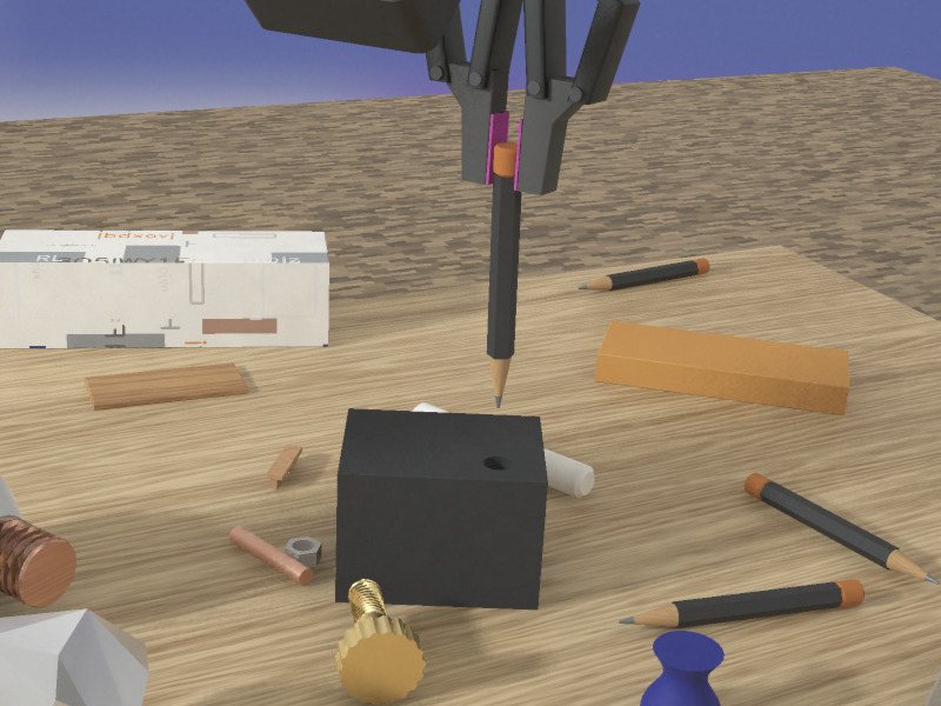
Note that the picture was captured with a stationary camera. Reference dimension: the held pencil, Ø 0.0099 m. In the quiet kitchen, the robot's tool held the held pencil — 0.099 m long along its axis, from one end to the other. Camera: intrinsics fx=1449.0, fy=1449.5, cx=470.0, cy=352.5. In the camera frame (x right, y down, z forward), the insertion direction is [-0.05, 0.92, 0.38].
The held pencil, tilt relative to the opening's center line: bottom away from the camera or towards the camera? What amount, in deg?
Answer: away, 3.8 deg
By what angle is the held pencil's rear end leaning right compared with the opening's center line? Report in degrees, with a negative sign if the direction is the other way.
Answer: -1.0
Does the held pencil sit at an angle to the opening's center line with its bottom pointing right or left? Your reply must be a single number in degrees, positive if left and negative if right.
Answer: -1.0
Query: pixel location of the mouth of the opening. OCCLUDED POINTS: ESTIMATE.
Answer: (498, 463)
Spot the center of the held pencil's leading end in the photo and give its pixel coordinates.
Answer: (498, 407)
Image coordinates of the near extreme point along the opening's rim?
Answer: (497, 470)
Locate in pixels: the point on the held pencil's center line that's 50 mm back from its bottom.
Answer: (503, 281)
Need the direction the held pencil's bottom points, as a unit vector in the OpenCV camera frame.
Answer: [-0.03, 0.90, 0.44]
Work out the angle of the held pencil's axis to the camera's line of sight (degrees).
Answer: 61.6 deg
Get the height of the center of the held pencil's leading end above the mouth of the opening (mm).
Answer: 22.1 mm
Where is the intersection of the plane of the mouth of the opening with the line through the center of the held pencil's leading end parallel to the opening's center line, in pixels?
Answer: (494, 462)
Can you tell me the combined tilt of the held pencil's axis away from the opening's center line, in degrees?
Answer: 4.0 deg
